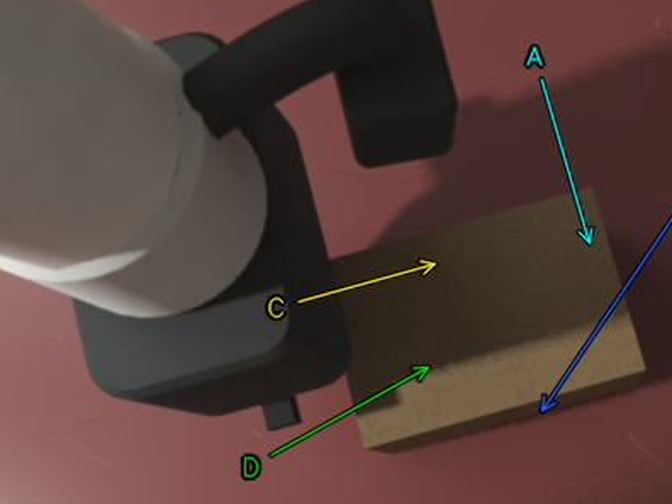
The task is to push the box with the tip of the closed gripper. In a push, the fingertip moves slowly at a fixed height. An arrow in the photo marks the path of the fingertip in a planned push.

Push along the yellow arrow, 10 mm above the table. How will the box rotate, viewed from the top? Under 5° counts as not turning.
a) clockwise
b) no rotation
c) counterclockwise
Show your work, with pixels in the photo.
The push goes from [297, 301] to [434, 264].
In the photo, it goes mostly right.
The center of mass is at [486, 327]. Projected to the push's height, it's at [490, 333].
The push's line passes above the center of mass.
Pushing right, above the center of mass, turns it clockwise.
Answer: a
